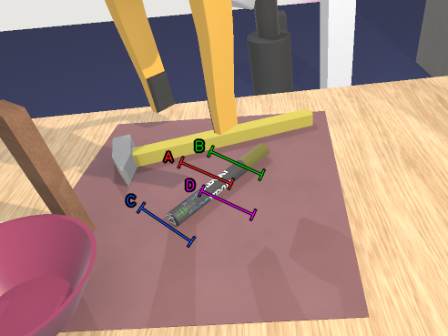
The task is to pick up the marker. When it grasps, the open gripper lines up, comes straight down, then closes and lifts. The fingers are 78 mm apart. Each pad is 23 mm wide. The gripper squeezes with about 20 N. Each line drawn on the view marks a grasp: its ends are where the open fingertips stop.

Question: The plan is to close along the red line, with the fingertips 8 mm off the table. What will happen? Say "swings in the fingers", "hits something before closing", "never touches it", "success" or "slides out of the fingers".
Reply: success
